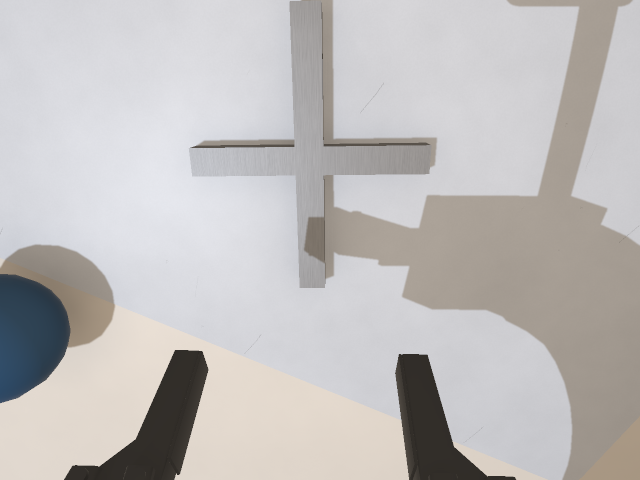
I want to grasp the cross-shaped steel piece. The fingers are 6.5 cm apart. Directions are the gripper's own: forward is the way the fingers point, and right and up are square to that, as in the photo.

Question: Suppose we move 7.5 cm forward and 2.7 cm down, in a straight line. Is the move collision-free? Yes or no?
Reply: Yes
